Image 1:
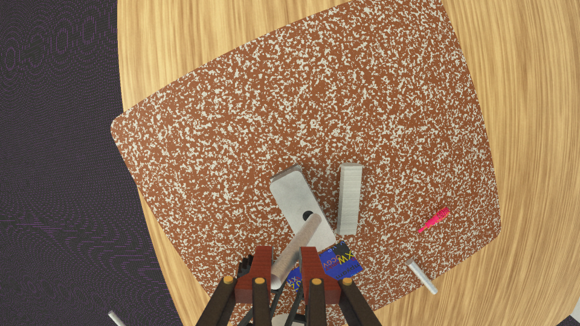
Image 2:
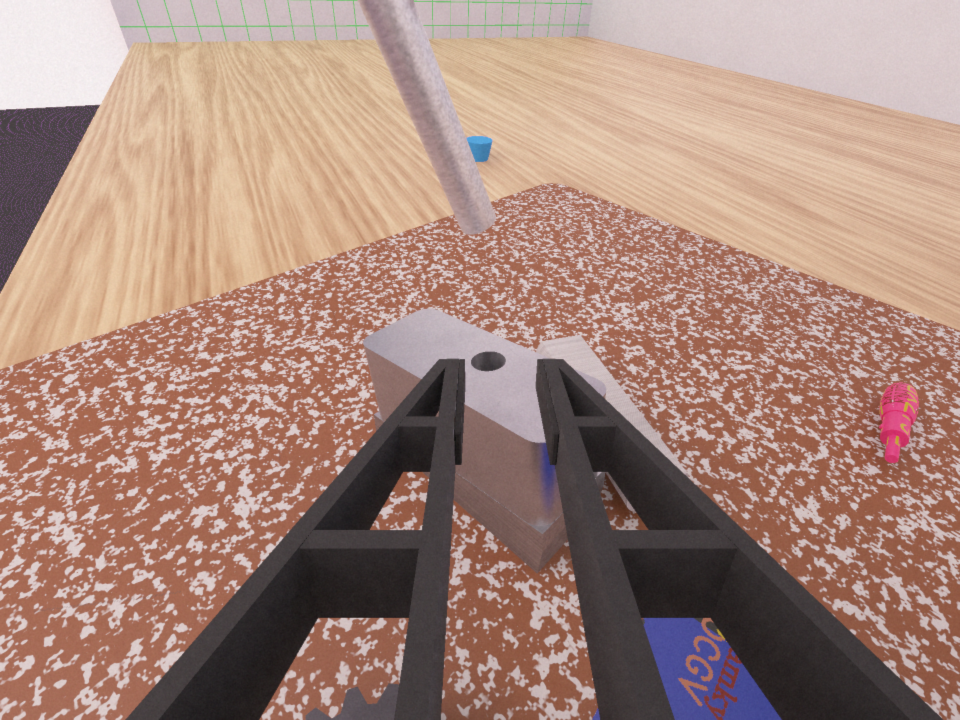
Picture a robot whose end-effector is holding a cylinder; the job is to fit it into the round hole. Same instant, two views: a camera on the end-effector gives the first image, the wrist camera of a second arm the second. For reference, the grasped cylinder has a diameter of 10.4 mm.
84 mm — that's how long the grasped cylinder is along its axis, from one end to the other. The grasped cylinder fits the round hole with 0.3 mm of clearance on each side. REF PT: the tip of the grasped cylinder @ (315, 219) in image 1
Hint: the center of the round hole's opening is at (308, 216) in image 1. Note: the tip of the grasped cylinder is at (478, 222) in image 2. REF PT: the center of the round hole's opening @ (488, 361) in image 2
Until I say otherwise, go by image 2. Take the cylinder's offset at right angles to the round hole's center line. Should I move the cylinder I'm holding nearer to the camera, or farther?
I should move it nearer.

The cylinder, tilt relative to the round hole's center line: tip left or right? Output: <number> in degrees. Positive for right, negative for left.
16.7

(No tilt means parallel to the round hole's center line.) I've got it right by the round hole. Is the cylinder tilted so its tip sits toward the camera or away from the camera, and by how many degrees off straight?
Tip away from the camera, 13.4°
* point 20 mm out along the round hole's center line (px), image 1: (309, 222)
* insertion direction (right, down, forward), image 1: [-0.01, -0.07, 1.00]
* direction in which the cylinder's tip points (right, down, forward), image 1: [0.33, -0.20, 0.92]
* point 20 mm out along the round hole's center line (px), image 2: (484, 303)
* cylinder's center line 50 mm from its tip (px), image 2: (395, 24)
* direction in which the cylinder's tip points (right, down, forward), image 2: [0.34, 0.62, 0.70]
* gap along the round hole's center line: 40.6 mm
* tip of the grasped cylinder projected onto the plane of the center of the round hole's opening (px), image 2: (486, 344)
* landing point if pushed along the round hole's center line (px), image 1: (311, 206)

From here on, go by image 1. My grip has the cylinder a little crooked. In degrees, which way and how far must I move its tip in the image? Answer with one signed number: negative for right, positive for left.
21.1°

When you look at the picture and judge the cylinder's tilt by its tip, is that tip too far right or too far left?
The tip is too far right.
